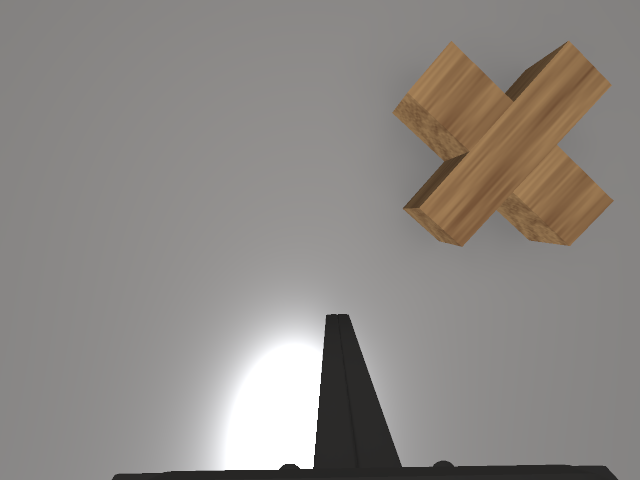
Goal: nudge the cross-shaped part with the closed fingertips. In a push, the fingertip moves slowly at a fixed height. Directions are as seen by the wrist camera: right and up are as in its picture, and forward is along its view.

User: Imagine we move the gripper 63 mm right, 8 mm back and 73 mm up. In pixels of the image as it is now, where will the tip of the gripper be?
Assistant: (457, 184)

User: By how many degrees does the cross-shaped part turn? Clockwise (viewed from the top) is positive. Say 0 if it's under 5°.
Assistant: 0

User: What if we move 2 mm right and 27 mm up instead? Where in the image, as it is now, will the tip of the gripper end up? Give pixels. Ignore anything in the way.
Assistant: (341, 269)
